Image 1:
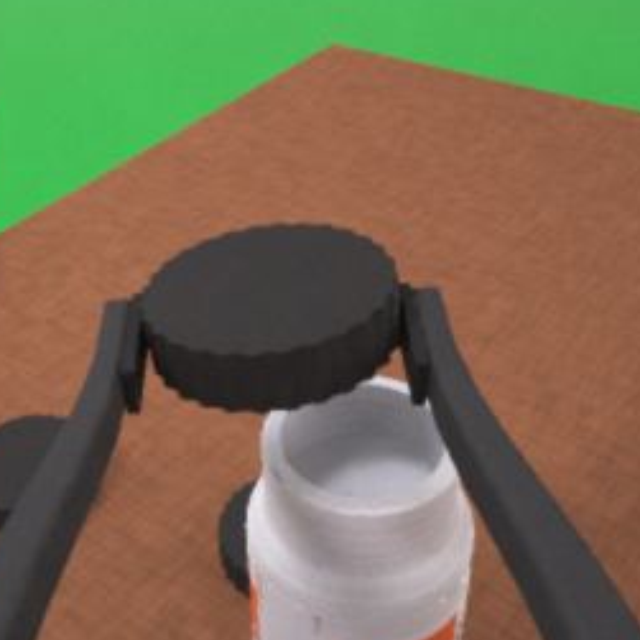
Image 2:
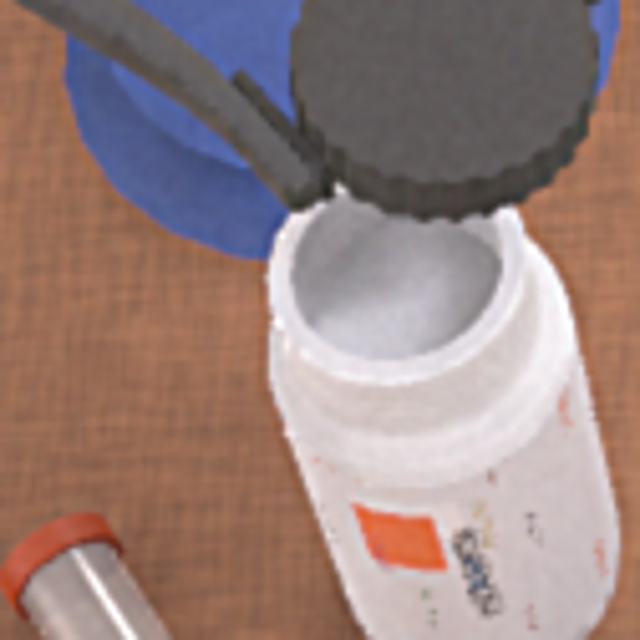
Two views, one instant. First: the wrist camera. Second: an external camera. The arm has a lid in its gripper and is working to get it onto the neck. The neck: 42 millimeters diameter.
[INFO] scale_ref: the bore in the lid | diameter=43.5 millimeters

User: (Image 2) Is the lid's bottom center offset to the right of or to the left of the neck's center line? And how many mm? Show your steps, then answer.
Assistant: Bottom at (445, 90), neck at (397, 265)
Gap along the axis ≈ 30.2 mm
Pushed straight on, it lands at (470, 188)
Its miss has a component of 90.9 px right
Scale that way ≈ 6.26 px/mm
Offset = 90.9 / 6.26 = 14.5 mm
Answer: right, 14.5 mm

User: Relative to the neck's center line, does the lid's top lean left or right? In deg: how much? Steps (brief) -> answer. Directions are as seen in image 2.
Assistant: Bottom at (445, 90)
10 mm back along its center line: (444, 56)
If it were straight, that would be at (436, 56)
The difference has a component of 8.0 px right
At about 6.55 px/mm, that's 8.0 / 6.55 = 1.2 mm
Its top leans asin(1.2 / 10) = 7° that way, so its bottom points left
Answer: right, 7 degrees

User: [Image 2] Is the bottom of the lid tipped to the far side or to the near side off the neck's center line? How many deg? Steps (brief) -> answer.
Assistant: Bottom at (445, 90)
10 mm back along its center line: (444, 56)
If it were straight, that would be at (436, 56)
The difference has a component of 2.2 px to the near side
At about 5.39 px/mm, that's 2.2 / 5.39 = 0.4 mm
Its top leans asin(0.4 / 10) = 2° that way, so its bottom points to the far side
Answer: far side, 2 degrees

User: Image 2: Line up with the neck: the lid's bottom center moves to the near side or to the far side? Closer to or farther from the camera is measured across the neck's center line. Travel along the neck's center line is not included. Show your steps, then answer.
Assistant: Image 2: bottom at (445, 90), neck at (397, 265)
Image 1: bottom at (274, 336), neck at (361, 436)
Let g be the gap along the axis, d the offset away from image 2's camera, and s the offset to the right in image 2
s ≈ 14.5 mm
In image 2 it looks 23.8 mm out along the axis: 0.51 g + 0.86 d - 0.02 s = 23.8
In image 1 it looks 18.0 mm out along the axis: 0.72 g - 0.66 d + 0.19 s = 18.0
Solving: g = 30.4 mm, d = 10.0 mm
Answer: near side
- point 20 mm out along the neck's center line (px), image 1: (363, 362)
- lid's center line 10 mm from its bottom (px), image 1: (267, 291)
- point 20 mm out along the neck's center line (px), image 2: (378, 202)
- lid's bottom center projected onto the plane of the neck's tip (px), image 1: (278, 450)

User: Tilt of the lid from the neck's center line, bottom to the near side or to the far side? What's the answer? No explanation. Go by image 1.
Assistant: near side
